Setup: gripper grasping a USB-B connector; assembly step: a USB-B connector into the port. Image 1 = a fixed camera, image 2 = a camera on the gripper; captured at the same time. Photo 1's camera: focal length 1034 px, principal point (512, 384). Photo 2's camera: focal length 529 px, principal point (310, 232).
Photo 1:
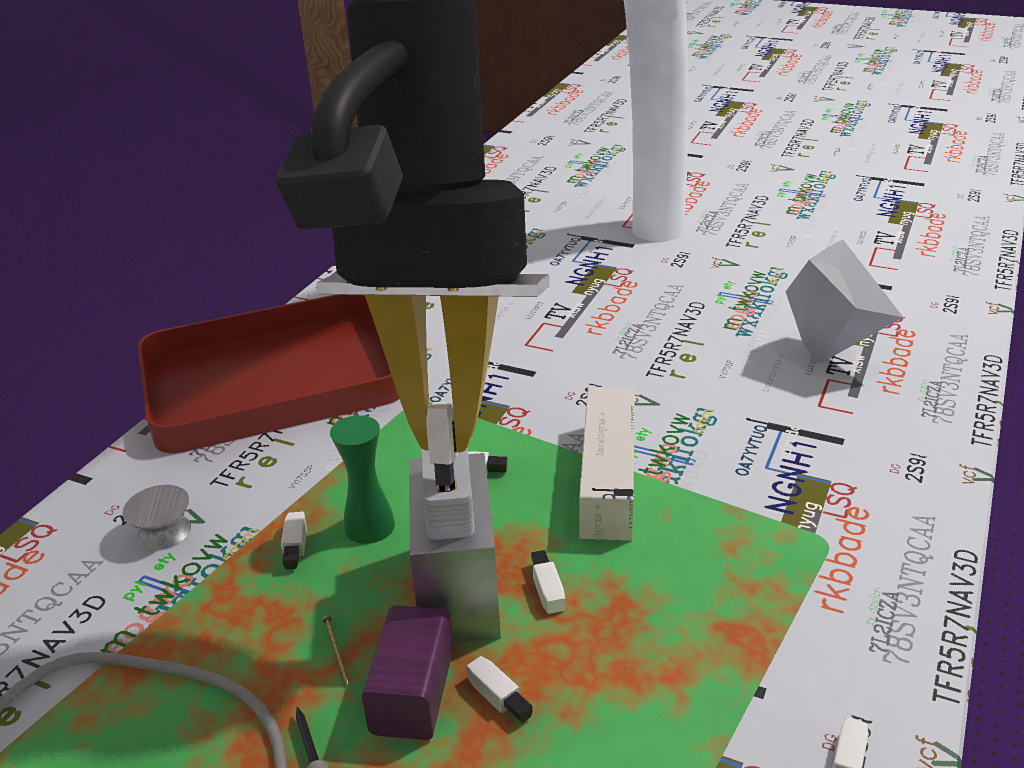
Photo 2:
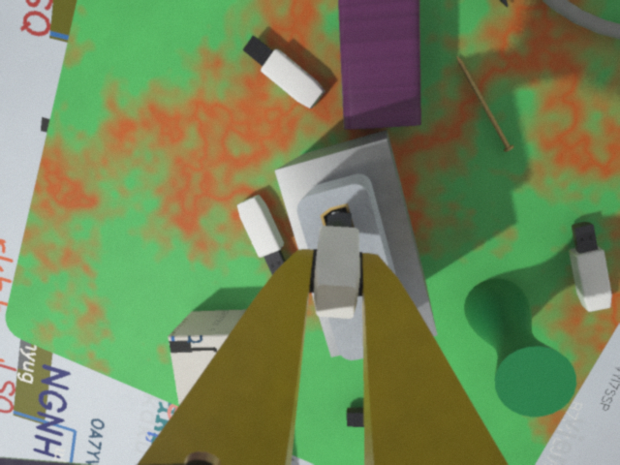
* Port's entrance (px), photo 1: (447, 485)
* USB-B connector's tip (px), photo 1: (445, 482)
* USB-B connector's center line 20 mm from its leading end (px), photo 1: (442, 444)
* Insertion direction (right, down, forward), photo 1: [0.04, 0.83, 0.56]
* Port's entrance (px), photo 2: (337, 222)
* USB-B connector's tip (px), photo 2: (339, 223)
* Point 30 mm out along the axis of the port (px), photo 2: (326, 247)
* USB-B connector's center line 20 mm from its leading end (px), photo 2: (337, 258)
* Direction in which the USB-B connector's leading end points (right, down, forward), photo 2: [0.07, -0.50, 0.86]
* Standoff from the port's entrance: 1 mm
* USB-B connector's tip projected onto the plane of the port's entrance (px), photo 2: (339, 222)
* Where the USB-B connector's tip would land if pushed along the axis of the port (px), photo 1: (445, 485)

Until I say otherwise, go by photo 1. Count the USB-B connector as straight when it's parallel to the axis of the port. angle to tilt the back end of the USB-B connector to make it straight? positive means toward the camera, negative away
+17°

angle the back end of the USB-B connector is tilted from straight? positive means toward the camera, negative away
-17°

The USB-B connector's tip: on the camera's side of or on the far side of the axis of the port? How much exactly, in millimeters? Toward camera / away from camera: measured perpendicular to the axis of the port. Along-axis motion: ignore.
0 mm

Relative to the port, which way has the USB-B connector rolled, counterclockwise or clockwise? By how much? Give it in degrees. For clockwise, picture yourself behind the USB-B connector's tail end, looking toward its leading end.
20 degrees clockwise

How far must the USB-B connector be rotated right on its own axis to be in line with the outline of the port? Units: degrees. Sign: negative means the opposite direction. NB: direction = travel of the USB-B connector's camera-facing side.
20

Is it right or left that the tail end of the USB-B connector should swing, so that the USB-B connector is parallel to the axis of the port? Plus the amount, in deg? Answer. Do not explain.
1 degree left
